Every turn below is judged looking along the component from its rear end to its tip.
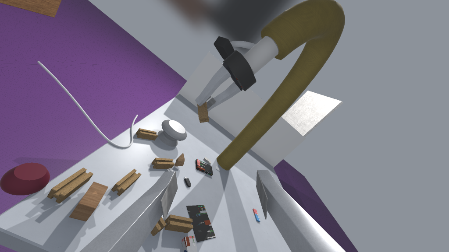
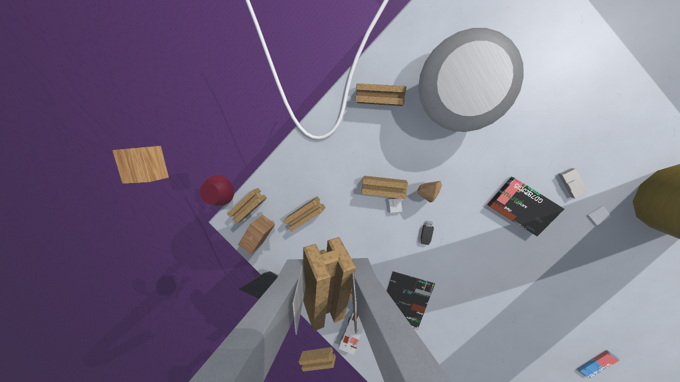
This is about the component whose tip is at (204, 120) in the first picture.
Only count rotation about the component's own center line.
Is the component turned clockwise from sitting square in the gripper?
No
